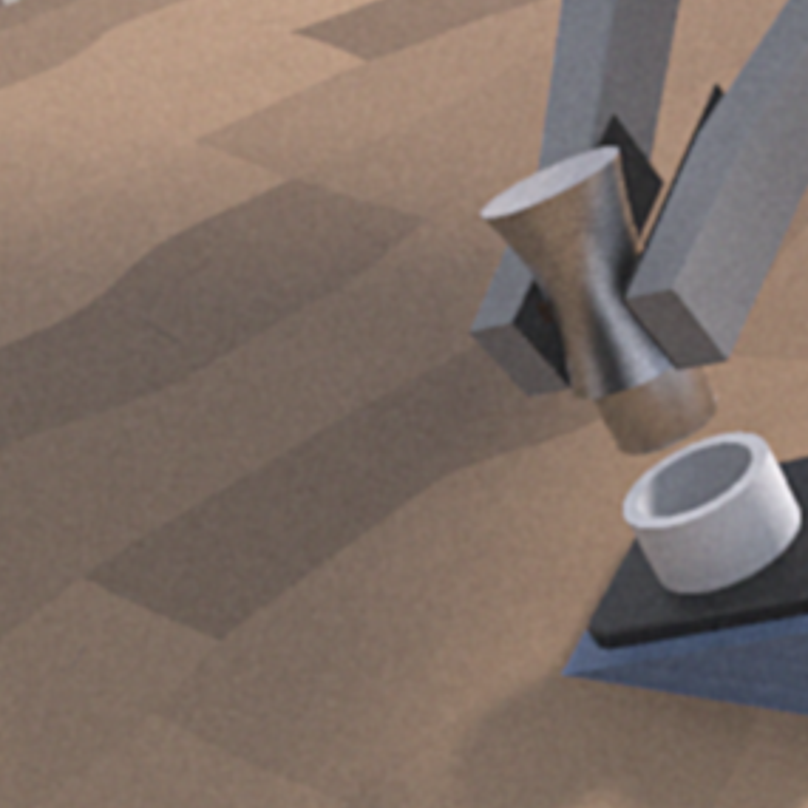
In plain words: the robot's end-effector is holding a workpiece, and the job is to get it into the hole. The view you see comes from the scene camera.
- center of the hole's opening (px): (694, 479)
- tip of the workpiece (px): (668, 427)
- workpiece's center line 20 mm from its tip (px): (599, 285)
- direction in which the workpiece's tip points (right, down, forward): [0.39, 0.81, 0.45]
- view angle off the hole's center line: 65°
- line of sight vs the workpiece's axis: 71°
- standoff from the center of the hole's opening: 0.70 cm
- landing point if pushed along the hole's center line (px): (692, 472)

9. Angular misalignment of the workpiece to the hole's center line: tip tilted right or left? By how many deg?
left, 1°

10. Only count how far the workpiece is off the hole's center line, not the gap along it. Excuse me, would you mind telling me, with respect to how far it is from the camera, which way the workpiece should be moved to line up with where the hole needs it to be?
Nearer the camera

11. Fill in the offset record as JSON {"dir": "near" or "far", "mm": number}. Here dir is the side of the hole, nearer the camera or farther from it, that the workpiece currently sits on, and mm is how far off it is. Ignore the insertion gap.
{"dir": "far", "mm": 2.1}

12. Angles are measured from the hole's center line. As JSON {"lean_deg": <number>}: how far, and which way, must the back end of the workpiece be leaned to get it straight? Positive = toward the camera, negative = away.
{"lean_deg": 4}
